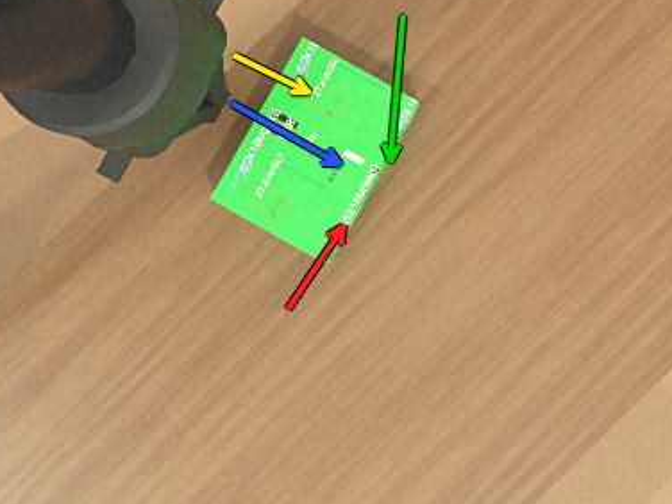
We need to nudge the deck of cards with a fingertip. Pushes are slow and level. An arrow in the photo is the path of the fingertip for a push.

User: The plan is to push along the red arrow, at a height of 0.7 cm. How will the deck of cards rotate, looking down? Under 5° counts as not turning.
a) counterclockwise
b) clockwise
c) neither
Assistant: a
